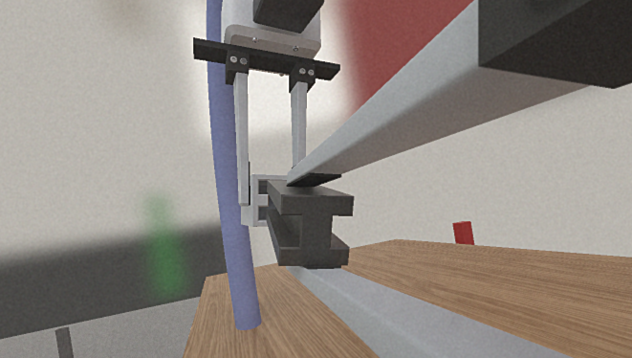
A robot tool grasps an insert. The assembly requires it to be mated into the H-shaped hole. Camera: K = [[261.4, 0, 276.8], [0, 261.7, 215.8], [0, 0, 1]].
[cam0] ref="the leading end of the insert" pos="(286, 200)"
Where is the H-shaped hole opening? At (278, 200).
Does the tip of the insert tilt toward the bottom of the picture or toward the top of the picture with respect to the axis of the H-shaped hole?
up

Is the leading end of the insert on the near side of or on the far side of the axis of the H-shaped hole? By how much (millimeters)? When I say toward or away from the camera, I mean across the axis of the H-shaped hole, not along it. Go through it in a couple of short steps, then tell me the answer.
Tip at (286, 200), H-shaped hole at (278, 200)
Gap along the axis ≈ 20.8 mm
Pushed straight in, it lands at (278, 202)
Its miss has a component of 0.5 px to the near side
Scale that way ≈ 1.2 px/mm
Offset = 0.5 / 1.2 = 0.4 mm
=> 0.4 mm to the near side

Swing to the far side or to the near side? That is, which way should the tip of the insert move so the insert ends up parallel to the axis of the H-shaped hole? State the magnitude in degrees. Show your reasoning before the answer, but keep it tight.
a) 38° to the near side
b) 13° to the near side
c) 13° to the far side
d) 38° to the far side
Tip at (286, 200)
50 mm back along its center line: (298, 213)
If it were straight, that would be at (316, 195)
The difference has a component of 19.0 px to the near side
At about 1.72 px/mm, that's 19.0 / 1.72 = 11.0 mm
Its back end leans asin(11.0 / 50) = 13° that way, so its tip points to the far side
=> b
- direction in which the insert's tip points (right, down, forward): [-0.10, -0.20, 0.98]
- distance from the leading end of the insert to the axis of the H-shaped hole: 1.2 mm
